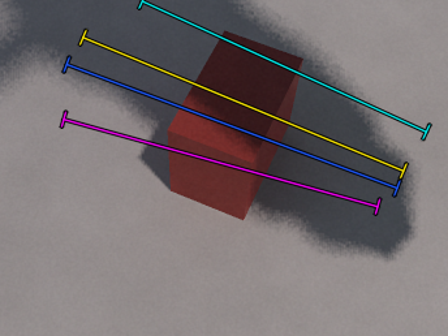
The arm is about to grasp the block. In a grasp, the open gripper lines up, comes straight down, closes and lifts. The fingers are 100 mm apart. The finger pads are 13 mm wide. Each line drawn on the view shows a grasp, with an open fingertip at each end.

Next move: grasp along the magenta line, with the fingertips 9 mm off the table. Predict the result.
It's held firmly, and lifts cleanly.
